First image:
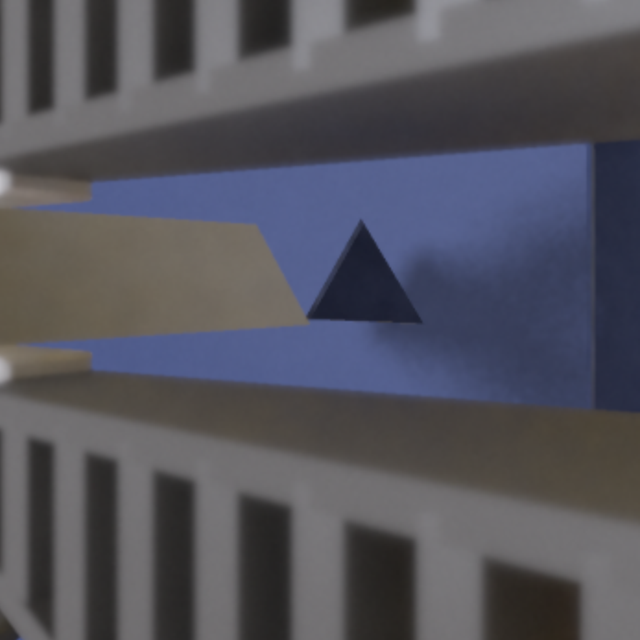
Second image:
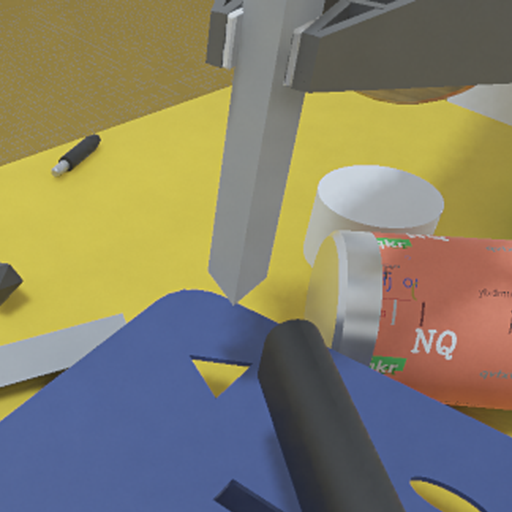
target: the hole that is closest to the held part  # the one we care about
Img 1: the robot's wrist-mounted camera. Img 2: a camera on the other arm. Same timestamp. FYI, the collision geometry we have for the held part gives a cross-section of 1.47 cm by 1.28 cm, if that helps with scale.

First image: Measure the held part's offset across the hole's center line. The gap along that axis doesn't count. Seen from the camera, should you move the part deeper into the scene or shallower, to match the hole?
Deeper
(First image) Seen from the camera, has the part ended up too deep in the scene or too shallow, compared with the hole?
Too shallow
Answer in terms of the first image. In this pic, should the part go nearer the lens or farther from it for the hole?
Farther
